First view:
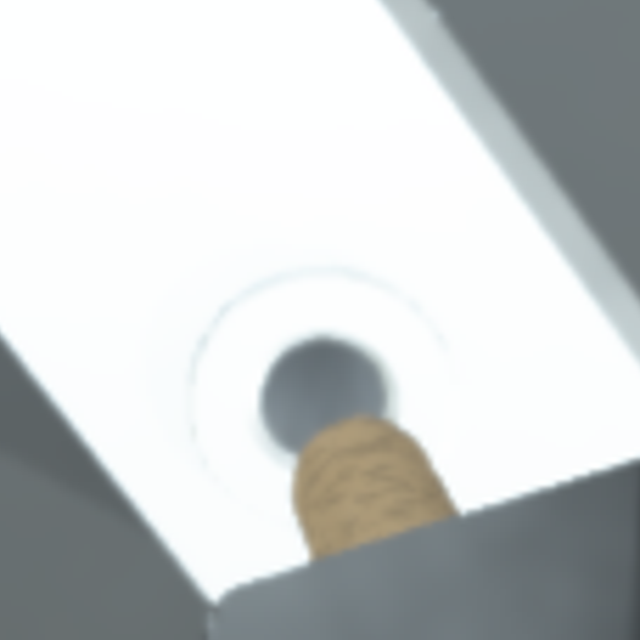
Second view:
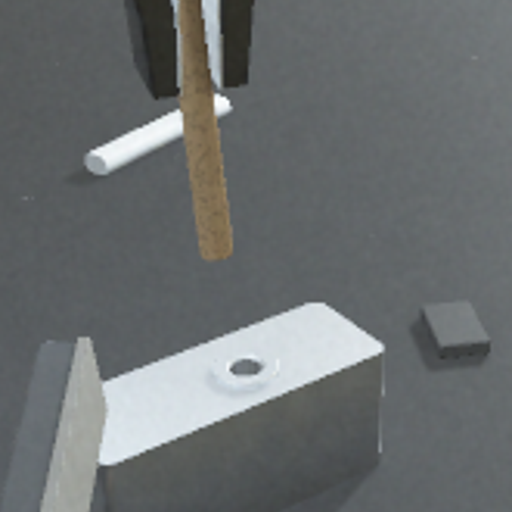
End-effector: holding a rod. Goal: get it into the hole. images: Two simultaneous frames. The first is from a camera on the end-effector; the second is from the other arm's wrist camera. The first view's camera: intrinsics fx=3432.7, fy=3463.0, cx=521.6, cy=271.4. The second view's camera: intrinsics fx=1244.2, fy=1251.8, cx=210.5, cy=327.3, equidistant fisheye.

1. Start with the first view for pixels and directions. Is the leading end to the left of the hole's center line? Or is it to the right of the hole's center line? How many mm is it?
2 mm right

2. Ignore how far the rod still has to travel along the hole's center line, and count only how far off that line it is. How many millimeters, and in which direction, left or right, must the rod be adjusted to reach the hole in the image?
2 mm, left

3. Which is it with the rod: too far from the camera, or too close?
Too close to the camera, 6 mm.
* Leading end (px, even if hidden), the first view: [362, 487]
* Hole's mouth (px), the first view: [323, 404]
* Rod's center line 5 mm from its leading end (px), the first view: [373, 510]
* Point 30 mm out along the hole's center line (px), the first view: [339, 563]
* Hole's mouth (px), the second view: [245, 365]
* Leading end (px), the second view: [217, 254]
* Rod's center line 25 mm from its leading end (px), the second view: [205, 164]
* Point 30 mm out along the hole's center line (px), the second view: [240, 269]
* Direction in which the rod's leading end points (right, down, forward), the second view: [0.12, 0.88, 0.46]
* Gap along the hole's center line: 34 mm
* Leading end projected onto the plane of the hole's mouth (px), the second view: [223, 363]
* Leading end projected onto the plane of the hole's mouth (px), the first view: [340, 317]
